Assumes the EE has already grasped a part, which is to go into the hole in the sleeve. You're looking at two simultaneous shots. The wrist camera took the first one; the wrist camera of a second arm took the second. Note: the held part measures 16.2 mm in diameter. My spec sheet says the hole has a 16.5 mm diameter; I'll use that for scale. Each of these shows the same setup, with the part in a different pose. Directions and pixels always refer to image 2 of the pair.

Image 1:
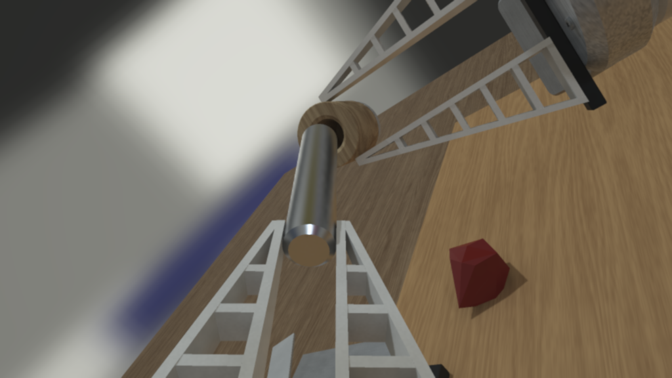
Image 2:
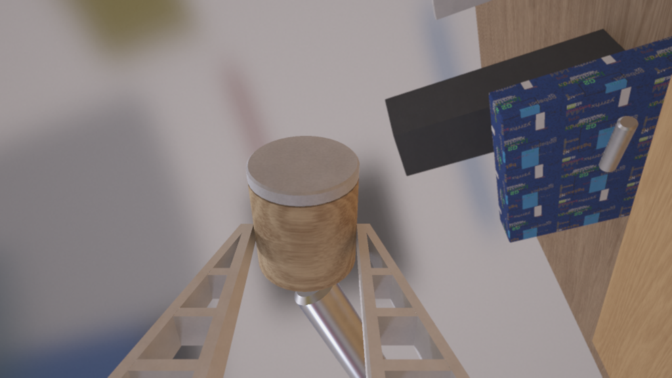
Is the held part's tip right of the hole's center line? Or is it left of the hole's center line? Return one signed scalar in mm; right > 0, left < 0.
+1.1
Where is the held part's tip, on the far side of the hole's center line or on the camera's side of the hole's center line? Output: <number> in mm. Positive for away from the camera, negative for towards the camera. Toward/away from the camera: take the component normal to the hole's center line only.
-1.5
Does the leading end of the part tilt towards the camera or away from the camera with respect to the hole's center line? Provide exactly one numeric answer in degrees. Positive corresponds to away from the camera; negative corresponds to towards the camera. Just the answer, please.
+10
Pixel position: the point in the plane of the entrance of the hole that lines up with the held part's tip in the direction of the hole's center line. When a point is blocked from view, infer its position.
(310, 258)
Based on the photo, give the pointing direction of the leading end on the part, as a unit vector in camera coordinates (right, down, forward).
[-0.46, -0.80, -0.40]
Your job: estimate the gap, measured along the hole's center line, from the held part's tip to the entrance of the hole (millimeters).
12.3 mm

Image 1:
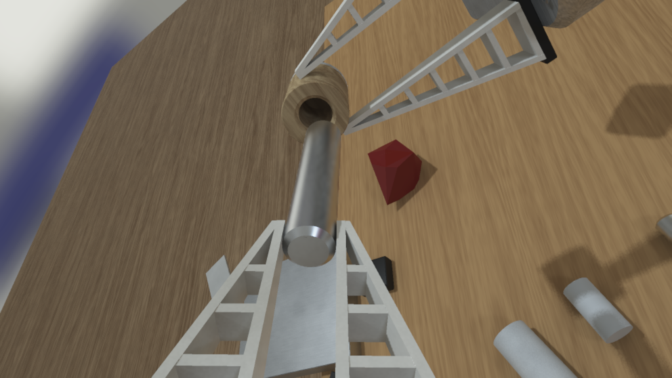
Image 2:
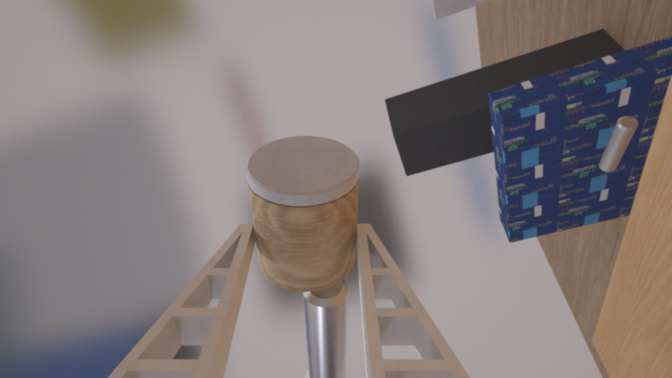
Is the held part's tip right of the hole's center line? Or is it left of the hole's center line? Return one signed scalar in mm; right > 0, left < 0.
+6.0
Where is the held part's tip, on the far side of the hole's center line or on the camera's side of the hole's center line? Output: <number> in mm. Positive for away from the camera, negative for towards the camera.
-1.2
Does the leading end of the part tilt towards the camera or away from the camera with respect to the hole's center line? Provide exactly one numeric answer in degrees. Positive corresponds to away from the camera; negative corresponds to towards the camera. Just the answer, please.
-2
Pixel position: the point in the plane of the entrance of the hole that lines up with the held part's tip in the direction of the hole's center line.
(324, 257)
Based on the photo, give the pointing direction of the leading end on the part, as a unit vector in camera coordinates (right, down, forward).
[-0.01, -0.80, -0.60]
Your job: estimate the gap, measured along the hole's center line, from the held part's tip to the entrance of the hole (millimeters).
13.6 mm

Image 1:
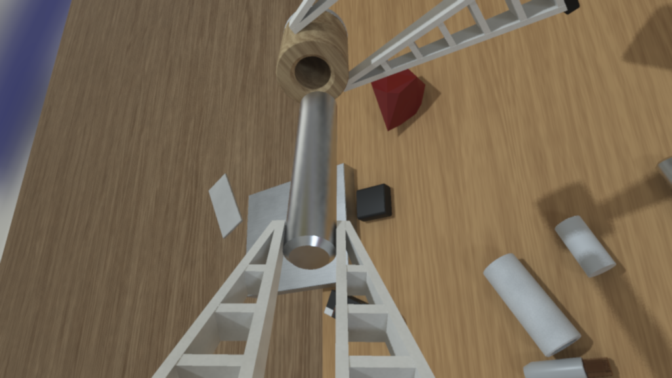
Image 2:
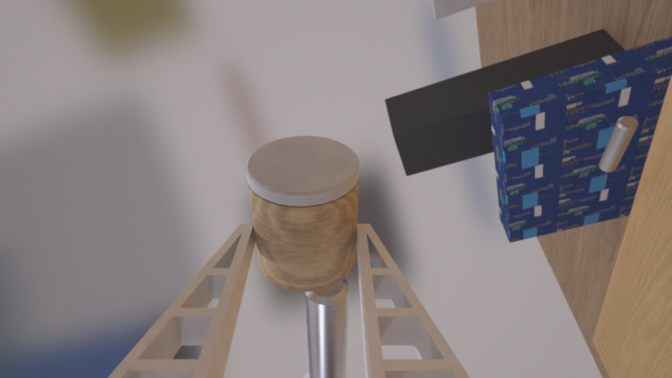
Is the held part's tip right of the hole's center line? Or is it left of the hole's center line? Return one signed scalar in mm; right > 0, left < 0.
+6.6
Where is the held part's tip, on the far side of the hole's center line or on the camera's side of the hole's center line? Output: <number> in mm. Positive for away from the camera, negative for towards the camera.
+0.7
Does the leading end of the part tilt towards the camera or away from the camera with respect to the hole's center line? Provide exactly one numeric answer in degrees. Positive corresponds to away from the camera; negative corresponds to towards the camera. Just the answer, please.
0
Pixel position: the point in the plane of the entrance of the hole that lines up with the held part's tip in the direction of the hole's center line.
(326, 253)
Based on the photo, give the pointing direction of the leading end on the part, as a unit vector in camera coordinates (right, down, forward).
[0.00, -0.82, -0.57]
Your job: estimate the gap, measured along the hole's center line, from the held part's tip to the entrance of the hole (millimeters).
15.0 mm
